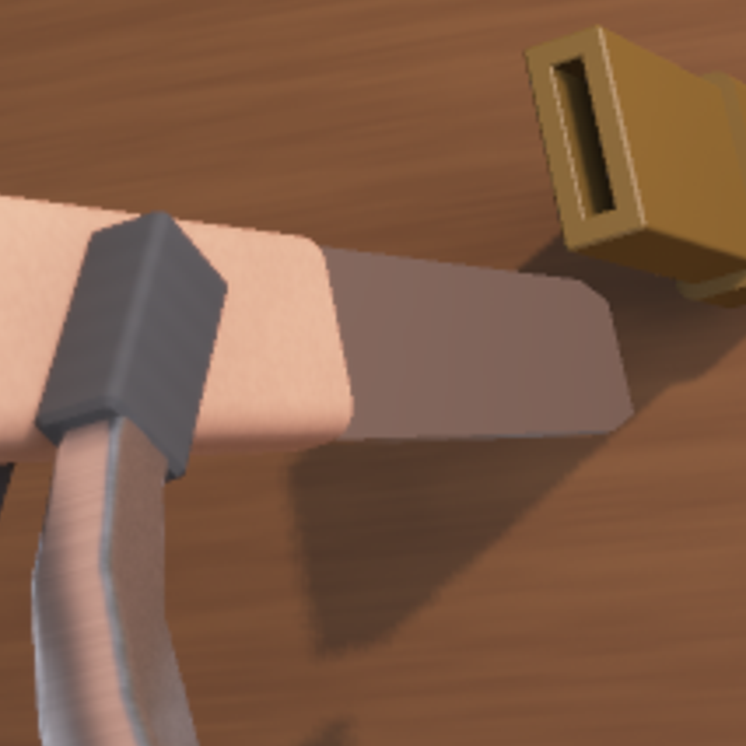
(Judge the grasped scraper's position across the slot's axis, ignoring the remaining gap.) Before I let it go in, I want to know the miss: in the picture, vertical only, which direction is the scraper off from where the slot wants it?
Down
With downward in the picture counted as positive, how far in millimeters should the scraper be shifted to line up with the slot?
-22.6 mm
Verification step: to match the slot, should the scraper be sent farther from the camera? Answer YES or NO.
YES
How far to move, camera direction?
11.4 mm away from the camera.
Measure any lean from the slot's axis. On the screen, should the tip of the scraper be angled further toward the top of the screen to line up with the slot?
No
